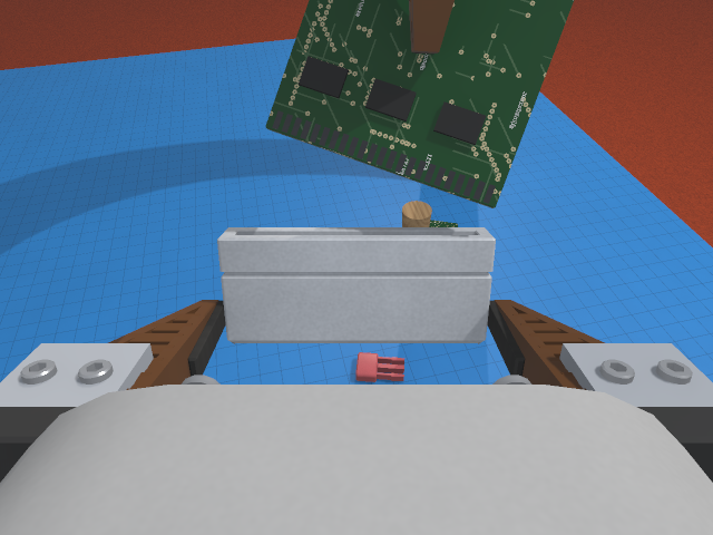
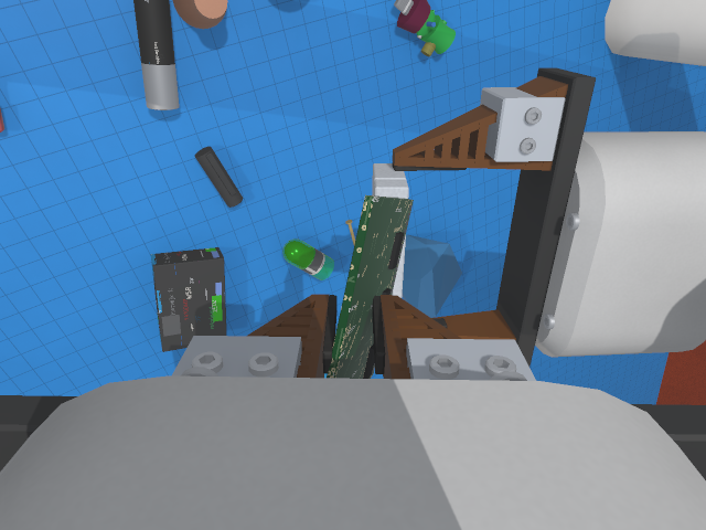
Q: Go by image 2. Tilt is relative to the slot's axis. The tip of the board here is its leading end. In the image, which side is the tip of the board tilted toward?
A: Right
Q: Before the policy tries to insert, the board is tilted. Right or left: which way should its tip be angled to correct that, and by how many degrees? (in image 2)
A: Left, 12 degrees
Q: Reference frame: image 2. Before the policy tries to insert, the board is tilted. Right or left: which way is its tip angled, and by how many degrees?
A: Right, 12 degrees
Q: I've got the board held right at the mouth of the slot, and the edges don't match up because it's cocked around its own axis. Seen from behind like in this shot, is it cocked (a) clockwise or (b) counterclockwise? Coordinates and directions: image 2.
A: a
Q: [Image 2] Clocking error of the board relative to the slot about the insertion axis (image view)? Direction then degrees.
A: CW 9 deg
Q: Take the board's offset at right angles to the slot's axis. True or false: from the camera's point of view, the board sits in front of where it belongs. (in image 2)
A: True
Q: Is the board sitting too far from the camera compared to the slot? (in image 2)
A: No
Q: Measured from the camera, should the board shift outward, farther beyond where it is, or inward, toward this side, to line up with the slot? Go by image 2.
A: Outward
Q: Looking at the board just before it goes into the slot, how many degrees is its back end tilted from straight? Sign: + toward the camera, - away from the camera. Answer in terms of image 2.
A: +23°
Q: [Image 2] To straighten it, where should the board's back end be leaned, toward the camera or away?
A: It should be leaned away from the camera.
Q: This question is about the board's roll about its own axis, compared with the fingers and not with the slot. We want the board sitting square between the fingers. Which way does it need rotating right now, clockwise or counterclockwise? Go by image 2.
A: It needs rotating counterclockwise, by 12°.
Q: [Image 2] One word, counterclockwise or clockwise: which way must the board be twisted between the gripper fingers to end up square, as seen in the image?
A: counterclockwise
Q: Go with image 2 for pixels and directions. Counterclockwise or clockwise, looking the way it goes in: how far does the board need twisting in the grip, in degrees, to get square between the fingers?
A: counterclockwise, 12 degrees
